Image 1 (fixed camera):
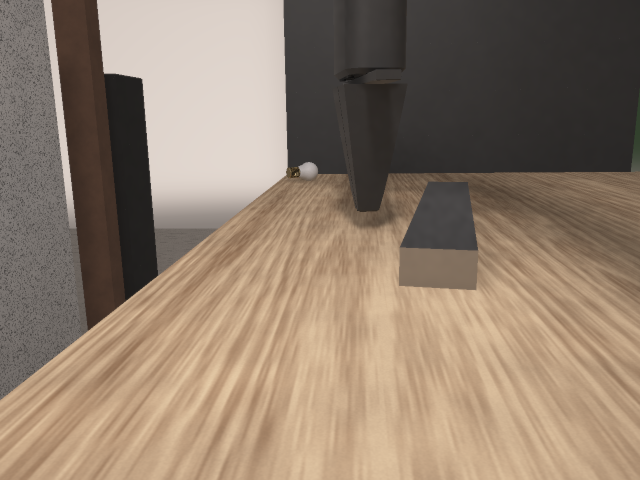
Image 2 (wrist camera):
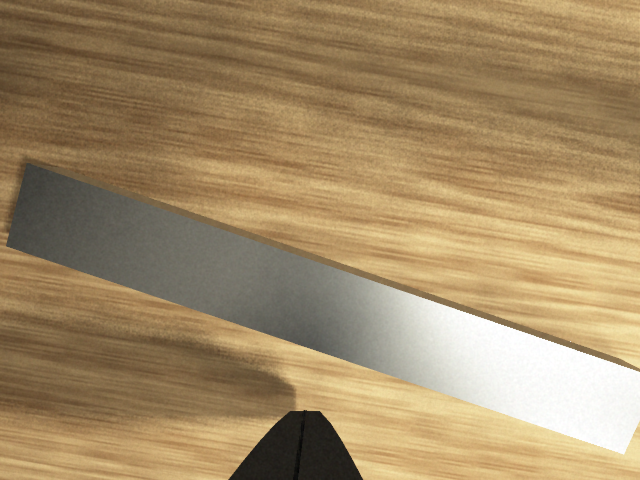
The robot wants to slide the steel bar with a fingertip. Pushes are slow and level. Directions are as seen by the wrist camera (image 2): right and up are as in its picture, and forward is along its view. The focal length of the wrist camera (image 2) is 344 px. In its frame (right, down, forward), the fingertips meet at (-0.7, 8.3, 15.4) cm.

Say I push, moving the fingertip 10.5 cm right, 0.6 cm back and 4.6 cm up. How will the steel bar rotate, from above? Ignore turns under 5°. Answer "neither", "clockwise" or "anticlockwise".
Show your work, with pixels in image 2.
The push goes from (305, 424) to (548, 326).
In image 2, it goes mostly right.
The center of mass is at (333, 306).
The push's line passes below the center of mass.
Pushing right, below the center of mass, turns it counterclockwise.
Answer: anticlockwise

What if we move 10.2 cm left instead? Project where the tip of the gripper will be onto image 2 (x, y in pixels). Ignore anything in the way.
(77, 424)

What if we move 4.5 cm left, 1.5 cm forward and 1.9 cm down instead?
(215, 447)
